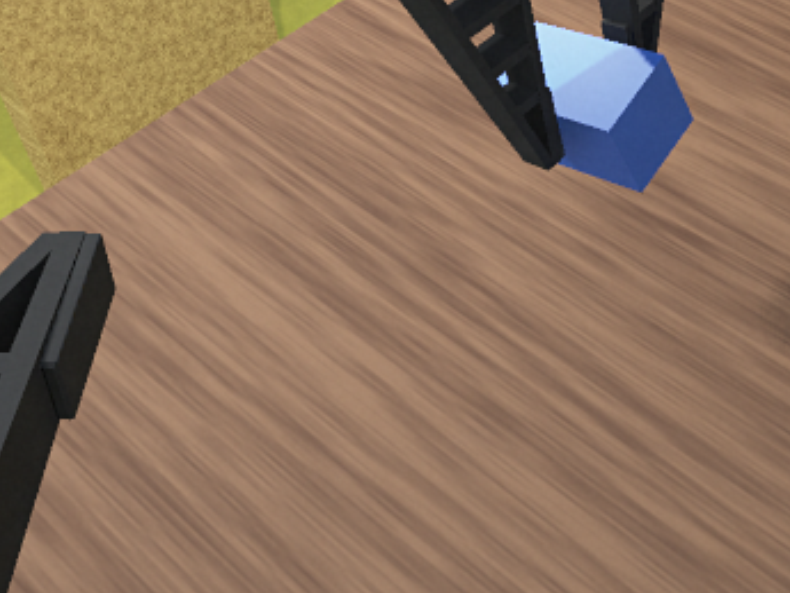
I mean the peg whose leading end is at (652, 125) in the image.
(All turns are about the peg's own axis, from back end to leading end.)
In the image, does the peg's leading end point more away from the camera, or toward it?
toward

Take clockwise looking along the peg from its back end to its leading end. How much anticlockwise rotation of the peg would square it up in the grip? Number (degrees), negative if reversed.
17

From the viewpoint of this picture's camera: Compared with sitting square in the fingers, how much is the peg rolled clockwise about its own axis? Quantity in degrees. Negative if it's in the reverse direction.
-17
